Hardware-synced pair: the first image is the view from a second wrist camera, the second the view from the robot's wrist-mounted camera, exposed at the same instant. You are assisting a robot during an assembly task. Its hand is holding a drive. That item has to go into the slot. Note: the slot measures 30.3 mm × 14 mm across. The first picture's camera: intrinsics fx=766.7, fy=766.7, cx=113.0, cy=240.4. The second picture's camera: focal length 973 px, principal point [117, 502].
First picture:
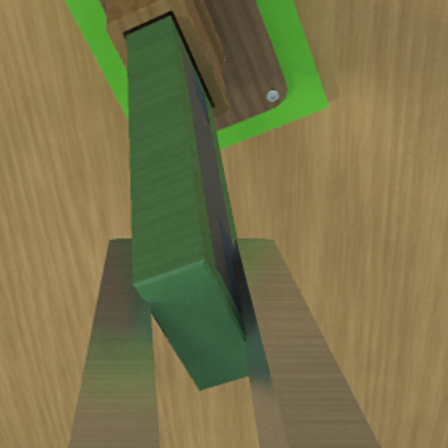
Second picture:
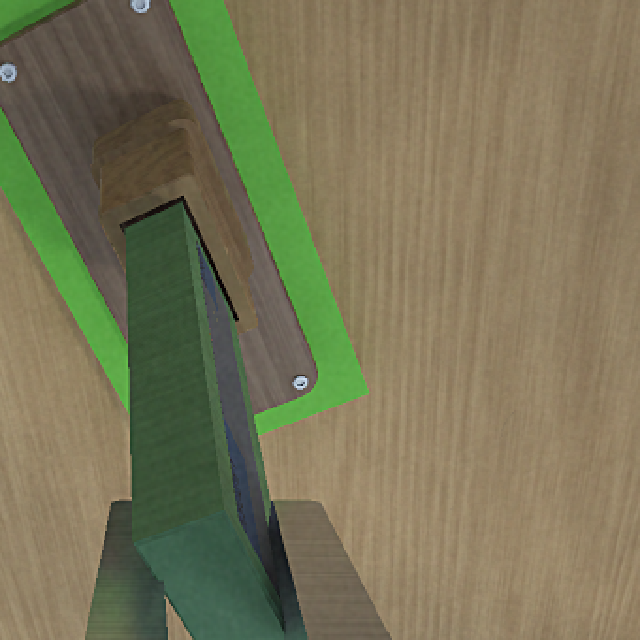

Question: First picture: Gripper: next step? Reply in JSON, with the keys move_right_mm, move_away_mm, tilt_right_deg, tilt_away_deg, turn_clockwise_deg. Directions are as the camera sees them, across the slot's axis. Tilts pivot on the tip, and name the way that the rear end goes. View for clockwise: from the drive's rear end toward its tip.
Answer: {"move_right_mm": 0.0, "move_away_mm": 0.0, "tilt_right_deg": 0, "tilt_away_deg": 0, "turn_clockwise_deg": 0}
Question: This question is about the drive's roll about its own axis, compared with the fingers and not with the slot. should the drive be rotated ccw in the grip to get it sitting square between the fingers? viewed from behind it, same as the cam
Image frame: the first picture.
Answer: no
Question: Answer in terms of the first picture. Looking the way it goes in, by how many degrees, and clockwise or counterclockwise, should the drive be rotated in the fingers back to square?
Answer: It should be rotated 25.6° clockwise back to square.
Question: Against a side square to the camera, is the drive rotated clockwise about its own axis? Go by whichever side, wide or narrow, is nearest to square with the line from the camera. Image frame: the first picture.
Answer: No
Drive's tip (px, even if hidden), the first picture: [170, 71]
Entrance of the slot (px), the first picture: [170, 70]
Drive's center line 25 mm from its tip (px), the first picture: [175, 118]
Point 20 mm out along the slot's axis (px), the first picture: [175, 108]
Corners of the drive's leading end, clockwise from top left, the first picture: [129, 35], [169, 17], [208, 105], [170, 120]
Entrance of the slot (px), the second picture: [181, 273]
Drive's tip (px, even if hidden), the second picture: [181, 274]
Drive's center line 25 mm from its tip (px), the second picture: [188, 334]
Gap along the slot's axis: 0 mm
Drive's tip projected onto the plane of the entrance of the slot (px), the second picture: [181, 273]
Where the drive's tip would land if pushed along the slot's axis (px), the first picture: [170, 70]
